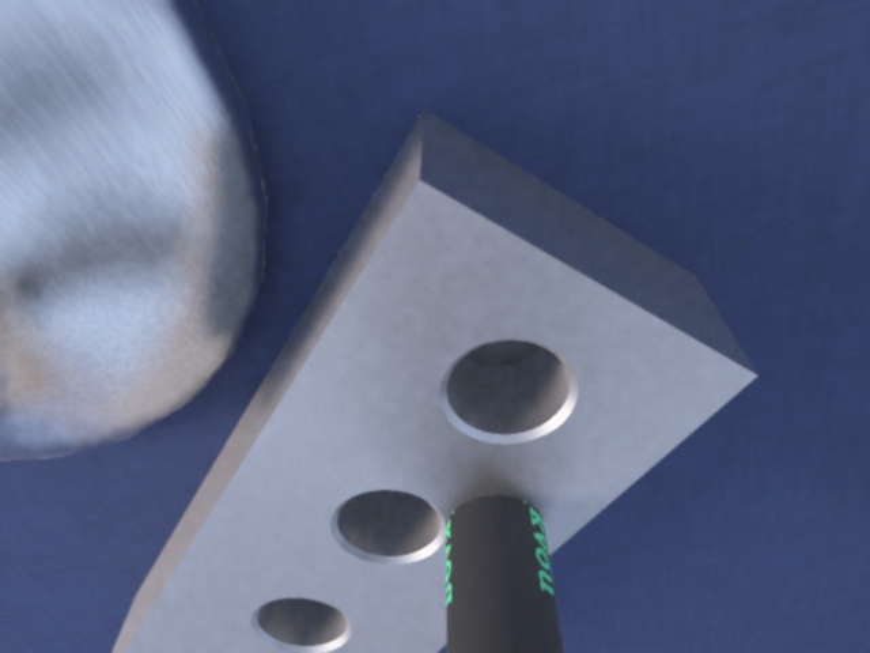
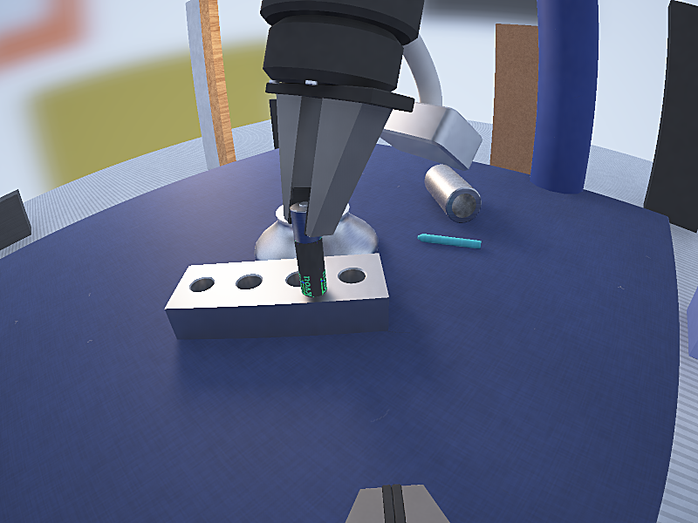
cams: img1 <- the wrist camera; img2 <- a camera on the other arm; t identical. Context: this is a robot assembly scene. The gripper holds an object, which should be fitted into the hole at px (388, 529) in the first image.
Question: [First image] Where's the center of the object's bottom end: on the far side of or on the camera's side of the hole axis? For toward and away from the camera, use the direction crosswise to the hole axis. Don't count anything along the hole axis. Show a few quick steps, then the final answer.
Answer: The first image: tip at (494,526), hole at (388,529)
The second image: tip at (314,290), hole at (299,278)
Let g be the gap along the axis, d the offset away from the first image's camera, and s the offset to the right in the first image
s ≈ 15.6 mm
In the first image it looks -1.4 mm out along the axis: 0.79 g + 0.61 d - 0.06 s = -1.4
In the second image it looks 7.0 mm across the axis (right is positive): -0.92 d + 0.39 s = 7.0
Solving: g = 0.2 mm, d = -1.0 mm
Final answer: Camera's side

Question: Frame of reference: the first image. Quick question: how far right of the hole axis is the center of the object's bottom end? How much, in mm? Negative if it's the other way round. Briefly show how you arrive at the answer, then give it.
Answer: Tip at (494,526), hole at (388,529)
Gap along the axis ≈ 0.1 mm
Pushed straight in, it lands at (494,525)
Its miss has a component of 106.1 px right
Scale that way ≈ 6.8 px/mm
Offset = 106.1 / 6.8 = 15.6 mm
Final answer: +15.6

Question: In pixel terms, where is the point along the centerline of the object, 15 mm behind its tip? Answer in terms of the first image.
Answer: (502,622)

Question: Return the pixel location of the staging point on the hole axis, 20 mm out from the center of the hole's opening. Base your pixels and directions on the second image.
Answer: (295,248)

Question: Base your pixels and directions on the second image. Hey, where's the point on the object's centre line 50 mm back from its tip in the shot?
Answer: (304,205)

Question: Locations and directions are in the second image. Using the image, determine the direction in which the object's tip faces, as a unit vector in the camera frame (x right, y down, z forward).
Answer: [0.05, 0.86, 0.51]

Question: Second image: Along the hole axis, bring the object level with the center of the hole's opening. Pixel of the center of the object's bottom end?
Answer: (314,290)
